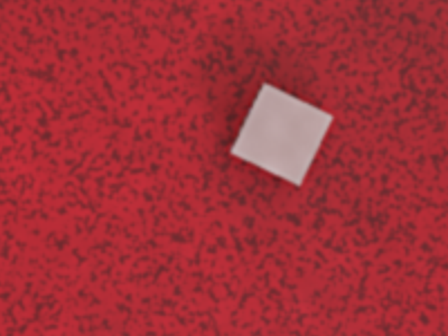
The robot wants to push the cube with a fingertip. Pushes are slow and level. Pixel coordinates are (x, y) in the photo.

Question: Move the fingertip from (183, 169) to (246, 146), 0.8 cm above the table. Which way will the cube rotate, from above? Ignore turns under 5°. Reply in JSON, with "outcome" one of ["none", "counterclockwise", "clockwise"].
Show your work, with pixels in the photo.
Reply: In the photo, it goes mostly right.
The center of mass is at (279, 134).
The push's line passes through the center of mass.
Pushing right, through the center of mass, slides it with almost no turn.
Answer: {"outcome": "none"}
